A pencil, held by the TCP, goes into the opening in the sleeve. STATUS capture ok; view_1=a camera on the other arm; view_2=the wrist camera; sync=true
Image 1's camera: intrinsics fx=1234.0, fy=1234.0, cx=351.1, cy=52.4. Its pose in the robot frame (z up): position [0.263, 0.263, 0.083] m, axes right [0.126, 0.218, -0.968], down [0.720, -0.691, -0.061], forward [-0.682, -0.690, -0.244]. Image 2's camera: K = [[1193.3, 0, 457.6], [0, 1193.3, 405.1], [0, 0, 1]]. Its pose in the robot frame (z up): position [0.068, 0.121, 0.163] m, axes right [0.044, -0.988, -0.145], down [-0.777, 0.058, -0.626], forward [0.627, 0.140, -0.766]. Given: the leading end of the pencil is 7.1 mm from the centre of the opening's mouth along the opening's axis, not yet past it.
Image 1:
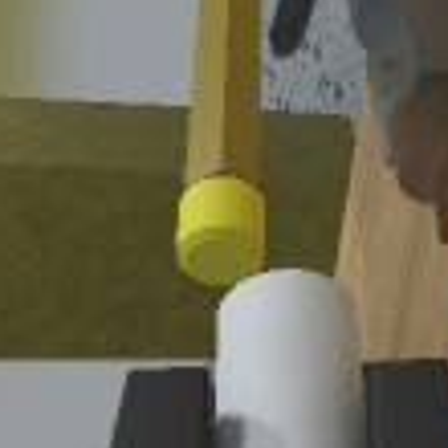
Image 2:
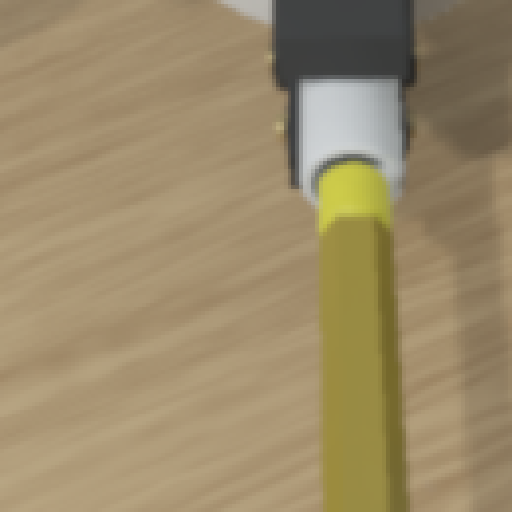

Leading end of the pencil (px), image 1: (220, 262)
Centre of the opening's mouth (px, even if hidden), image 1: (288, 312)
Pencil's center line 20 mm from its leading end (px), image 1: (225, 133)
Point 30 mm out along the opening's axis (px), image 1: (284, 114)
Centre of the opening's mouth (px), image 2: (353, 184)
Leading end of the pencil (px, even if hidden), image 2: (354, 184)
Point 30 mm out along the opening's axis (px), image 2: (358, 356)
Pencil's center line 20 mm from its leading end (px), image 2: (358, 302)
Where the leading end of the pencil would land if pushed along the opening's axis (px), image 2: (352, 146)
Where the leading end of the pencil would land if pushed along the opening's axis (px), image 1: (218, 316)
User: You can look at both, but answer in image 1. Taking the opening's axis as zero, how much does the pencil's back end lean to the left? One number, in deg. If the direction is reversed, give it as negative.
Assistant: 0
